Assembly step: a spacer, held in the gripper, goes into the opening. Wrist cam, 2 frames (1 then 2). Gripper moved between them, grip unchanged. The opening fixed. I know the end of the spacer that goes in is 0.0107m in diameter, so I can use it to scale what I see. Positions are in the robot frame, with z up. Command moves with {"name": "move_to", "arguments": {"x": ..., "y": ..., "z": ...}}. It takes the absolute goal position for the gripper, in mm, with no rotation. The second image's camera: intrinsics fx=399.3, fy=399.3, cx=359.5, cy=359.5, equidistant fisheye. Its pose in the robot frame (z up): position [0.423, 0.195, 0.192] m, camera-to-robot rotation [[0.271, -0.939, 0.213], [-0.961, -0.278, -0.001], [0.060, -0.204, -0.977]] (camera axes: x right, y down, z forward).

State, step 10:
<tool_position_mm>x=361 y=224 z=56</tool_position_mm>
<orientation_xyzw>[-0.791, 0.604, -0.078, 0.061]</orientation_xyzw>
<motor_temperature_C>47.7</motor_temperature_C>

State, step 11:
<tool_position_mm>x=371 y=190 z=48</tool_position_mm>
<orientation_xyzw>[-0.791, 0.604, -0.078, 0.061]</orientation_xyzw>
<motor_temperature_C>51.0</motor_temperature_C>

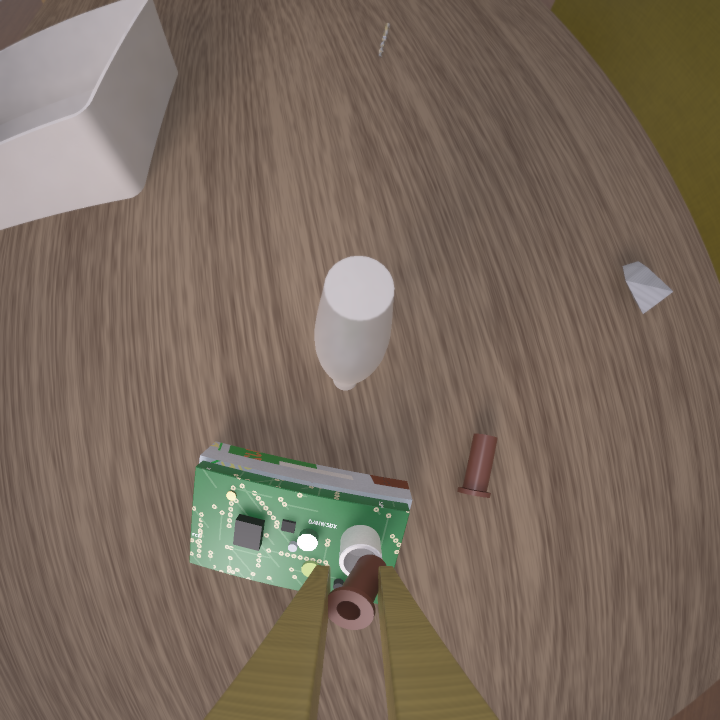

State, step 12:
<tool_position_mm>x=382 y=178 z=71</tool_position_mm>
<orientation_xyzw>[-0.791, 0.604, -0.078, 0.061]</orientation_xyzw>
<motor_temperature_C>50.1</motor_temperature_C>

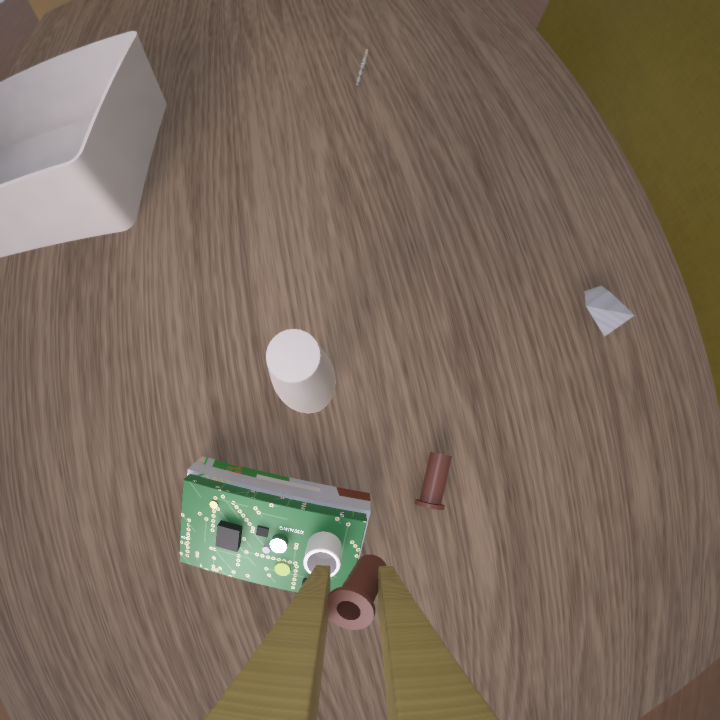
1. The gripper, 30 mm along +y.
{"name": "move_to", "arguments": {"x": 382, "y": 208, "z": 71}}
